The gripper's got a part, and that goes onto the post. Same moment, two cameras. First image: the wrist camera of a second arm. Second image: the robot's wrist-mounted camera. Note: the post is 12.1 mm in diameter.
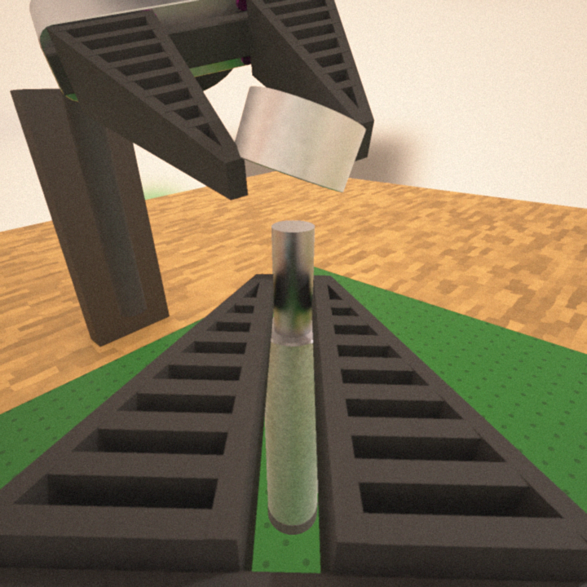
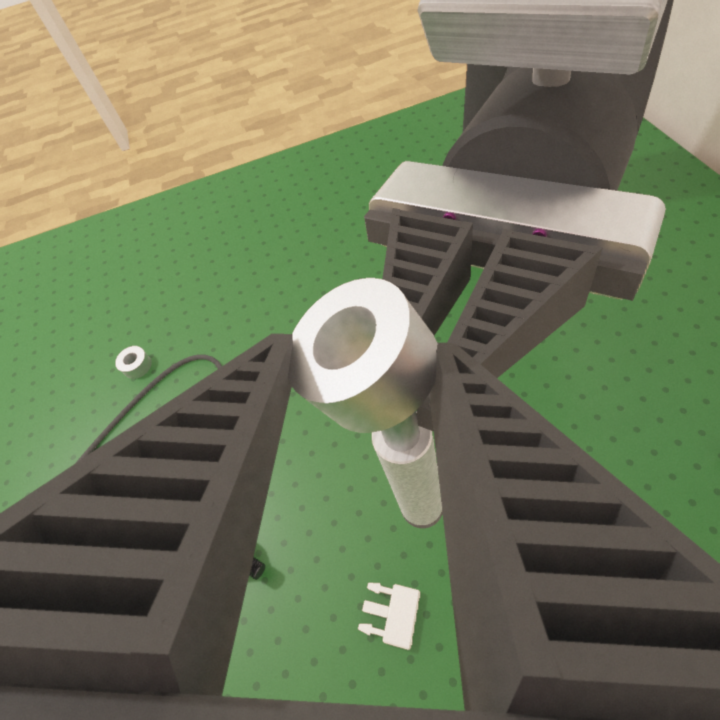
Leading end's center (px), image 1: (288, 173)
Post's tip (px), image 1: (293, 226)
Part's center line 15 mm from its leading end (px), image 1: (306, 115)
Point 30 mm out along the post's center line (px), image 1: (293, 105)
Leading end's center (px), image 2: (379, 372)
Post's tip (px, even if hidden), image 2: (387, 386)
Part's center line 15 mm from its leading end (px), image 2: (346, 340)
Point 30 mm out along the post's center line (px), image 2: (369, 319)
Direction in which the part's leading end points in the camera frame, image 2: [0.50, 0.49, 0.71]
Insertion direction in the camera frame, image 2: [0.19, 0.52, 0.83]
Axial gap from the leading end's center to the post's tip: 13.5 mm
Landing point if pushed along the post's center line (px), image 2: (387, 398)
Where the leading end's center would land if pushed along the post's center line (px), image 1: (288, 222)
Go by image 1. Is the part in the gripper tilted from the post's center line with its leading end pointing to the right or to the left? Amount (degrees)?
Left, 18°
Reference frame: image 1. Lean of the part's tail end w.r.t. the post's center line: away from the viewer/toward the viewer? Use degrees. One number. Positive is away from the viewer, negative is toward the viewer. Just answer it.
7
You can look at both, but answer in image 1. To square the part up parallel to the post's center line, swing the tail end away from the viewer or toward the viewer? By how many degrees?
Toward, 7°
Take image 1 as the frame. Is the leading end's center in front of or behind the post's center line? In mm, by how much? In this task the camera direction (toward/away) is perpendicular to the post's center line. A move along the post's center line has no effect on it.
Behind, 3.5 mm
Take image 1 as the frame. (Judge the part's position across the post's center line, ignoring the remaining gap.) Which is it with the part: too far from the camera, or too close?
Too far from the camera, 3.5 mm.
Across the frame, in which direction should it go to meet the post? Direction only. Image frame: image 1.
right
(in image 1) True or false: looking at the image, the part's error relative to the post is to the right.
False
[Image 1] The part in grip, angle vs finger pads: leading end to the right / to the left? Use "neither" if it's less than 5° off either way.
Left
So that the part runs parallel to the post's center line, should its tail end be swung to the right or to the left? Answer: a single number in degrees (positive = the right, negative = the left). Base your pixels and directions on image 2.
19
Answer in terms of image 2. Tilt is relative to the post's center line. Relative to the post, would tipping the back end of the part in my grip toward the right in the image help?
Yes
